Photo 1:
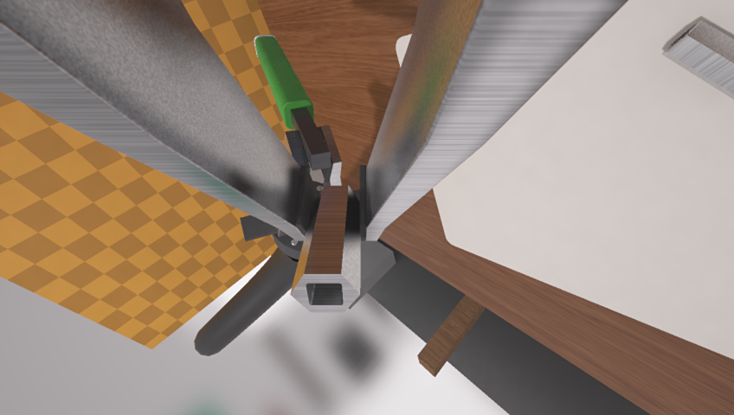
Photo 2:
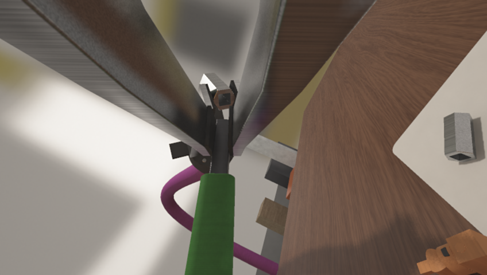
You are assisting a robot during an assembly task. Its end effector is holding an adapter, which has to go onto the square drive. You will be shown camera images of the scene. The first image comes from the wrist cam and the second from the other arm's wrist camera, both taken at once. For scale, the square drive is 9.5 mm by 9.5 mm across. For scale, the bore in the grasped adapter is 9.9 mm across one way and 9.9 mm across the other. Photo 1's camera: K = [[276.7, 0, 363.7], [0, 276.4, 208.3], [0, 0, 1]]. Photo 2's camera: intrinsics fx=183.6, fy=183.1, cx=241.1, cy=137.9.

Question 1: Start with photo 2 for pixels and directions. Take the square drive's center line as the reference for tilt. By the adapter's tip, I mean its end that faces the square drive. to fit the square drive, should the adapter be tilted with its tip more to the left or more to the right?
left

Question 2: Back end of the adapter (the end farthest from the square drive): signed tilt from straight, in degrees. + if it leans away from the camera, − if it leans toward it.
16.3°

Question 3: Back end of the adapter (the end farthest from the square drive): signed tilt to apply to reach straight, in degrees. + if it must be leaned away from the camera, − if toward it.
-16.3°

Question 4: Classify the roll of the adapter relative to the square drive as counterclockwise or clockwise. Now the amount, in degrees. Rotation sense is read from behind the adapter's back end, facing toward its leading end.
counterclockwise, 1.5°

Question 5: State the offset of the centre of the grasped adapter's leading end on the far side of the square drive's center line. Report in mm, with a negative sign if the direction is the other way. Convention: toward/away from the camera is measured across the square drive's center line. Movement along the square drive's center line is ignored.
0.5
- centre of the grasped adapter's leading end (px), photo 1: (337, 202)
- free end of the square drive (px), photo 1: (321, 161)
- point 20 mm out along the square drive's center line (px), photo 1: (334, 189)
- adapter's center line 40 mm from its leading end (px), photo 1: (327, 279)
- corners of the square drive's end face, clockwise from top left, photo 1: (310, 155), (330, 151), (330, 167), (312, 171)
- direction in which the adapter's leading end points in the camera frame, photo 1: [0.00, -0.59, 0.81]
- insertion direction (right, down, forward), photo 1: [-0.38, -0.71, 0.59]
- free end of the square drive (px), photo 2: (224, 124)
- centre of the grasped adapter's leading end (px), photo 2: (224, 99)
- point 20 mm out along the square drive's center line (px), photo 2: (225, 106)
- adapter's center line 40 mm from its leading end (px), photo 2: (211, 83)
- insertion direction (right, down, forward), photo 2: [0.00, 0.75, -0.66]
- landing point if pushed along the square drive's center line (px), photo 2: (222, 124)
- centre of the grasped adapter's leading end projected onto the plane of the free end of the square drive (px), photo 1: (318, 161)
